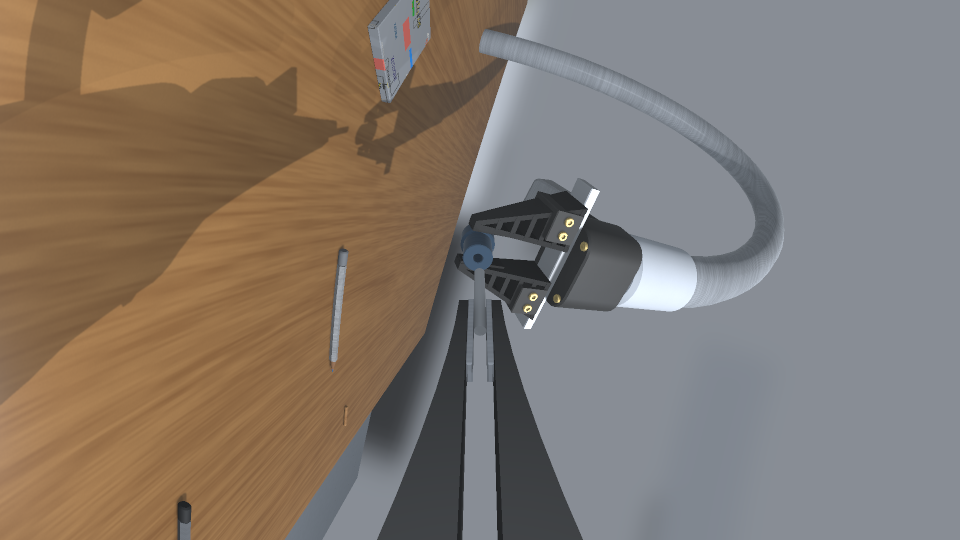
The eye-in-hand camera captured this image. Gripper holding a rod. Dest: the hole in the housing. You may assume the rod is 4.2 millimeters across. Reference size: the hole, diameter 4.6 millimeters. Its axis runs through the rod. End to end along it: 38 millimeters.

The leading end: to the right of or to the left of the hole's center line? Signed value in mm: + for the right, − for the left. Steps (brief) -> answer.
Leading end at [479, 272], hole at [477, 258]
Gap along the axis ≈ 23.8 mm
Pushed straight in, it lands at [479, 246]
Its miss has a component of 1.4 px to the right
Scale that way ≈ 2.15 px/mm
Offset = 1.4 / 2.15 = 0.7 mm
Answer: 0.7
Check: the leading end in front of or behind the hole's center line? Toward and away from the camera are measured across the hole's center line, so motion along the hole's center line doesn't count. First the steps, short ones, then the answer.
Leading end at [479, 272], hole at [477, 258]
Gap along the axis ≈ 23.8 mm
Pushed straight in, it lands at [479, 246]
Its miss has a component of 11.6 px toward the viewer
Scale that way ≈ 1.91 px/mm
Offset = 11.6 / 1.91 = 6.1 mm
Answer: in front
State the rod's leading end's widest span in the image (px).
10
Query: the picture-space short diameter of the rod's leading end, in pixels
9
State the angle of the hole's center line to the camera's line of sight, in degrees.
28
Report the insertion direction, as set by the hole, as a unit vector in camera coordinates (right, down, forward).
[-0.01, -0.49, 0.87]
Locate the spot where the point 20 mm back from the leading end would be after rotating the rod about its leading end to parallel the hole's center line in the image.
[479, 299]
